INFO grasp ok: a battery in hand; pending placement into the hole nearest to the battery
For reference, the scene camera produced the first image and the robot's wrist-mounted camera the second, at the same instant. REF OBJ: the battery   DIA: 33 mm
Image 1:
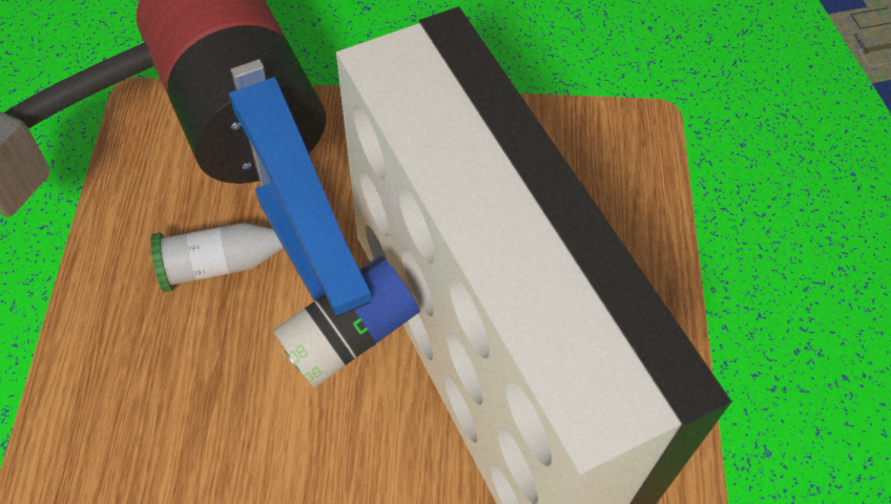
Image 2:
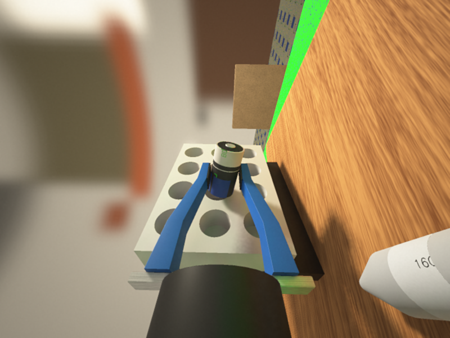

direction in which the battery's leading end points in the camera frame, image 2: [-0.19, 0.86, 0.47]
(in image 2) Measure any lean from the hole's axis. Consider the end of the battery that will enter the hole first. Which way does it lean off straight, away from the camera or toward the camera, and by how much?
Toward the camera, 8°
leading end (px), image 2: (220, 189)
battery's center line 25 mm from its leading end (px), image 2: (224, 173)
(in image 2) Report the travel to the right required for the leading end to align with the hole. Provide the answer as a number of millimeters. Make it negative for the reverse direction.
-4.1
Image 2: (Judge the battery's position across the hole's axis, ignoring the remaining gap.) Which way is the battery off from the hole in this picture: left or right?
right
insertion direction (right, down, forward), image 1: [0.90, -0.37, 0.24]
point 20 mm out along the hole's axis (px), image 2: (217, 179)
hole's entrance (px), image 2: (217, 190)
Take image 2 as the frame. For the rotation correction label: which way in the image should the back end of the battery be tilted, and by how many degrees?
Left, 11°
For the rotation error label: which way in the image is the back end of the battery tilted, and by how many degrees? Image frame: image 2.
Right, 11°
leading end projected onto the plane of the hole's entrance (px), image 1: (412, 278)
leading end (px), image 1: (400, 283)
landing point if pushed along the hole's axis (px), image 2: (220, 193)
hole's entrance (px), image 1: (417, 281)
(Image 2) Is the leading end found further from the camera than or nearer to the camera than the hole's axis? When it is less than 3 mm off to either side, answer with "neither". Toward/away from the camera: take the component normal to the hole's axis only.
nearer
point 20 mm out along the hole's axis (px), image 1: (378, 298)
